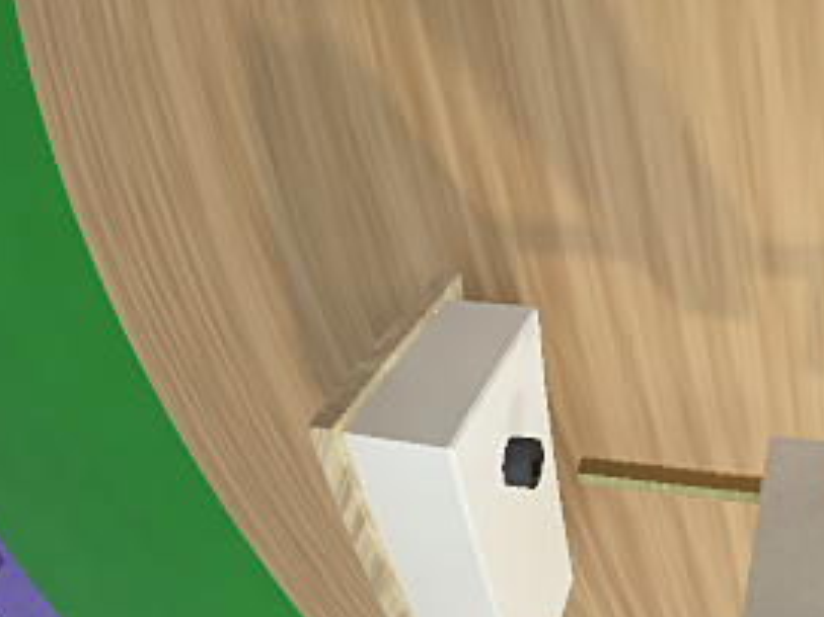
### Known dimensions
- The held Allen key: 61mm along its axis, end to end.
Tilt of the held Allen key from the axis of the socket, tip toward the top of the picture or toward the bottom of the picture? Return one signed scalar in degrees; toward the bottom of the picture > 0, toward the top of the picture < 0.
0

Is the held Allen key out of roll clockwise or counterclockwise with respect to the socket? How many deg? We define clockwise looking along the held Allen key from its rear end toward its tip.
Can't tell exactly from this view: somewhere between 26° clockwise and 24° counterclockwise. A closer look or another angle would help.

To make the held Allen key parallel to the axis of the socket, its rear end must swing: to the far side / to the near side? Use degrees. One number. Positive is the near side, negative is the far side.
0

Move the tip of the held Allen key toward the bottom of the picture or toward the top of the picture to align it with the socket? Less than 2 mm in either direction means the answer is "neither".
neither
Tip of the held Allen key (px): (580, 469)
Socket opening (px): (536, 464)
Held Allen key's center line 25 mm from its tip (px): (730, 487)
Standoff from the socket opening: 7.8 mm
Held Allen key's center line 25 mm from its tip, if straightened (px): (730, 486)
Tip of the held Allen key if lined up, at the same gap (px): (580, 469)
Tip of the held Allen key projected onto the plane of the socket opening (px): (536, 464)
